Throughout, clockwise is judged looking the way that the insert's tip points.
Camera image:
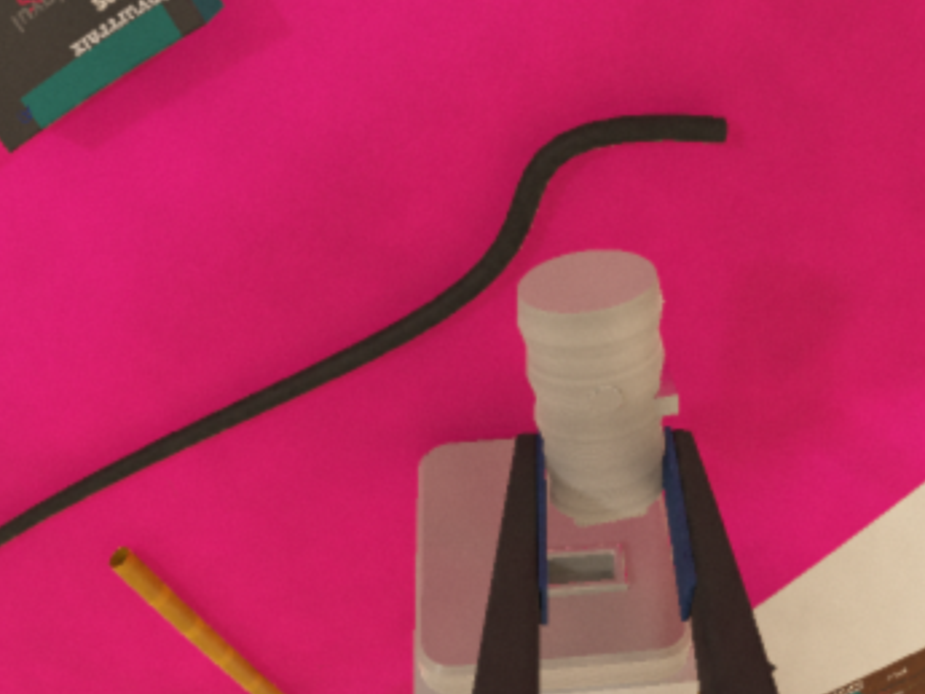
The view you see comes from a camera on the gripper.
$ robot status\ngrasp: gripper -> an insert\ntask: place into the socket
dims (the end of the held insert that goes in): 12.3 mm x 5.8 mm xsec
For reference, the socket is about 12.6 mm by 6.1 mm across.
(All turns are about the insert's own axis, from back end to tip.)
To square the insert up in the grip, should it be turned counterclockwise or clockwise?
clockwise
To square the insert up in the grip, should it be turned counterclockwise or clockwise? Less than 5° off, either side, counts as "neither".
clockwise
